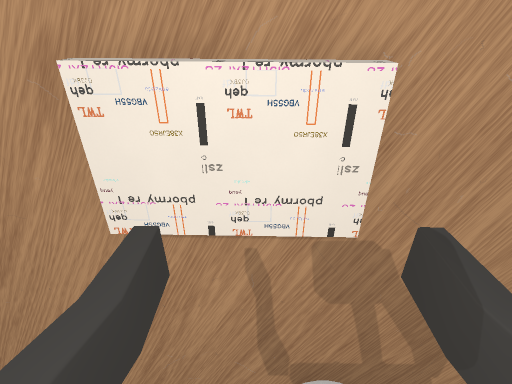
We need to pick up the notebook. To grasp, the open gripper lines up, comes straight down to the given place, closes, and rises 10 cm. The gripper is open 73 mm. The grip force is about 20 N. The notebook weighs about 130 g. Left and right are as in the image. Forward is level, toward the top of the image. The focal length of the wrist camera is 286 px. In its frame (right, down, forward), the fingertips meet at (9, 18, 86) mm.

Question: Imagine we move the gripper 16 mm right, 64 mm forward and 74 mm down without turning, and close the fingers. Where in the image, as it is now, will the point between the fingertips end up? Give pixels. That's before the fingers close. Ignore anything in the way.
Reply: (319, 13)

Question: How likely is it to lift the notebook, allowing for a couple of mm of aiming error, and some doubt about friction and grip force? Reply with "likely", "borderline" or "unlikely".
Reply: unlikely
